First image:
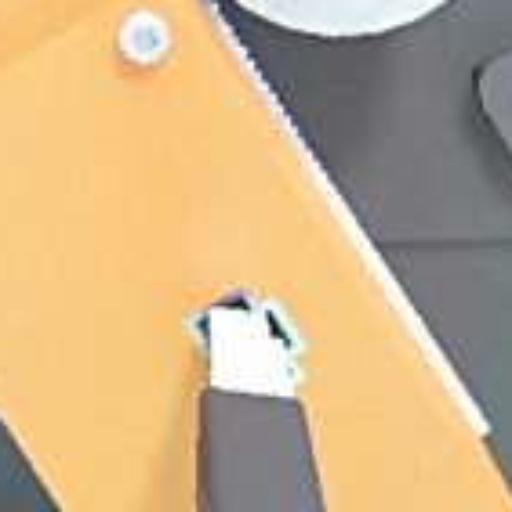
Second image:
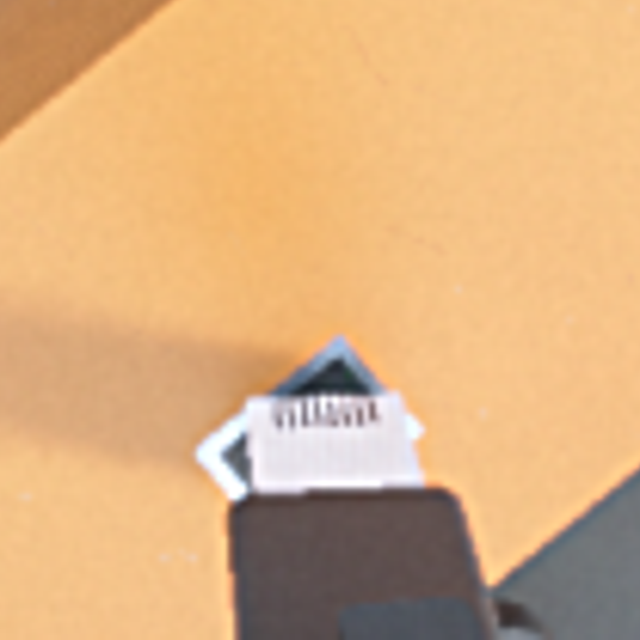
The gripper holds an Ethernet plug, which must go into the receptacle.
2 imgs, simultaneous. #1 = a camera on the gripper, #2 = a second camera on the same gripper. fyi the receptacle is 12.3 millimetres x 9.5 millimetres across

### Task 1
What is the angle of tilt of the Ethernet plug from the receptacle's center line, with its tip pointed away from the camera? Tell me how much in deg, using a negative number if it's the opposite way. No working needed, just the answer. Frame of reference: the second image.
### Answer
5
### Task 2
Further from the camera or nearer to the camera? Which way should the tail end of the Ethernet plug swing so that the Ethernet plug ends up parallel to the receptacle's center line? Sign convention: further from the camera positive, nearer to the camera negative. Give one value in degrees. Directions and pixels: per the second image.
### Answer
5
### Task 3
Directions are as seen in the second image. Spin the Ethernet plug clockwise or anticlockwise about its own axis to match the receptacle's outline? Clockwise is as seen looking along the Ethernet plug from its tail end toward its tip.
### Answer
Anticlockwise
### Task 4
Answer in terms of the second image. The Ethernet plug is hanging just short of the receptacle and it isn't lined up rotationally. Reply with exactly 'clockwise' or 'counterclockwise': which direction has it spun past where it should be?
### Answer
clockwise
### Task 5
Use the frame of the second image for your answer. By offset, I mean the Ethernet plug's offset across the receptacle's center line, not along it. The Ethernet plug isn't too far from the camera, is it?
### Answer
No, it isn't.
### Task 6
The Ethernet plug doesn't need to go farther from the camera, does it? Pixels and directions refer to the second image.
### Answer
Yes, it does.
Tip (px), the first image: [235, 352]
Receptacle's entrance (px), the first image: [243, 349]
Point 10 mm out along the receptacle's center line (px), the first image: [259, 407]
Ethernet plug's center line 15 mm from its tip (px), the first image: [249, 451]
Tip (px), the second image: [327, 441]
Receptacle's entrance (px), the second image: [308, 441]
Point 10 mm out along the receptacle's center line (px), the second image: [331, 536]
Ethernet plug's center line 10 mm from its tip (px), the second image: [342, 527]
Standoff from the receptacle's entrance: 0.24 cm
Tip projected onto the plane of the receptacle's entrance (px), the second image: [321, 420]
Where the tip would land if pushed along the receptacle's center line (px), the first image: [232, 339]
